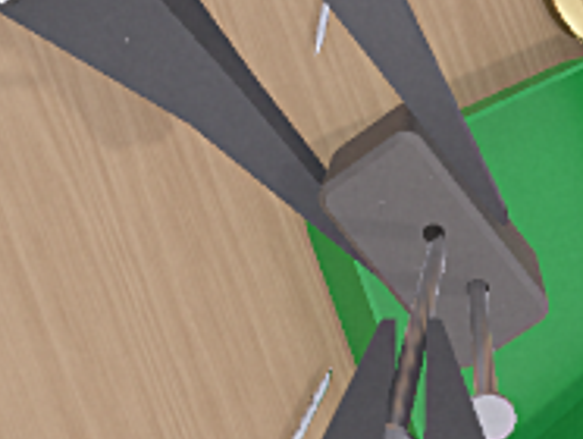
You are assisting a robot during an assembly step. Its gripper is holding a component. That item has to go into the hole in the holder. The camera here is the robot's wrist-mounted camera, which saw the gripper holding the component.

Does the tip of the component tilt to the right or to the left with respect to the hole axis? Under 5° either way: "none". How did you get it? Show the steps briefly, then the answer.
Tip at [441, 235]
50 mm back along its center line: [401, 397]
If it were straight, that would be at [442, 389]
The difference has a component of 40.4 px to the left
At about 6.89 px/mm, that's 40.4 / 6.89 = 5.9 mm
Its back end leans asin(5.9 / 50) = 7° that way, so its tip points to the right
Answer: right
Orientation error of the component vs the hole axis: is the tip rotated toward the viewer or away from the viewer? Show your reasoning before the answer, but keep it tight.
If it were straight, the component would be seen about 26° from end-on
It's seen about 28° from end-on
Its back end leans 28 - 26 = 2° away from the viewer, so its tip points toward the viewer
Answer: toward
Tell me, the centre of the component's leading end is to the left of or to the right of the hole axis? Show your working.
Tip at [441, 235], hole at [433, 234]
Gap along the axis ≈ 0.2 mm
Pushed straight in, it lands at [441, 234]
Its miss has a component of 7.7 px to the right
Scale that way ≈ 4.91 px/mm
Offset = 7.7 / 4.91 = 1.6 mm
Answer: right
